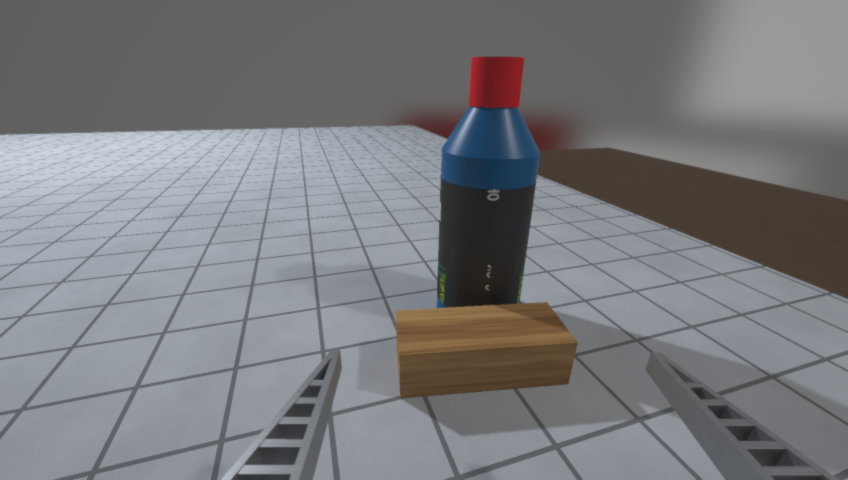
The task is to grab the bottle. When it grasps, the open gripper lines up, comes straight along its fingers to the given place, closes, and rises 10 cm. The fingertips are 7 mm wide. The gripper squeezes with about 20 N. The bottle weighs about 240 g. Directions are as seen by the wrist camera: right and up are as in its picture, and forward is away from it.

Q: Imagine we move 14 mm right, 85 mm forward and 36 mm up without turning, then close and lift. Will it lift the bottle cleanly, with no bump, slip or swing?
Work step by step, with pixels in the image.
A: Open fingertips: [401, 245] and [581, 247]
Their height above the table: 66 mm
Way in: clear.
Between the pads: nothing. They close 6 mm short of it.
Answer: No

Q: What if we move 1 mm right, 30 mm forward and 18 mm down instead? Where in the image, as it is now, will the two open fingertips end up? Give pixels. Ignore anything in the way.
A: [359, 379] and [604, 380]

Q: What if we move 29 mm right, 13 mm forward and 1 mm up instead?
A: [431, 344] and [706, 346]
